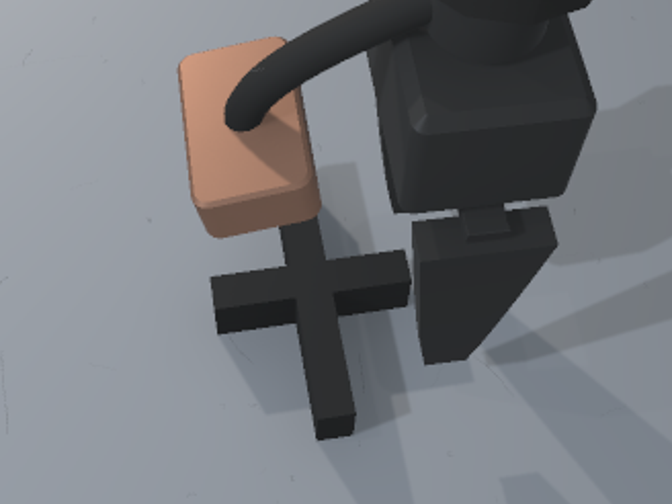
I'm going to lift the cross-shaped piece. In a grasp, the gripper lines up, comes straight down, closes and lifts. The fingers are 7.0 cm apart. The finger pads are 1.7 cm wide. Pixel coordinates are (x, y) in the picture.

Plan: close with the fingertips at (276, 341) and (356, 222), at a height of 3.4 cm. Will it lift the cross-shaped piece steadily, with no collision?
No.
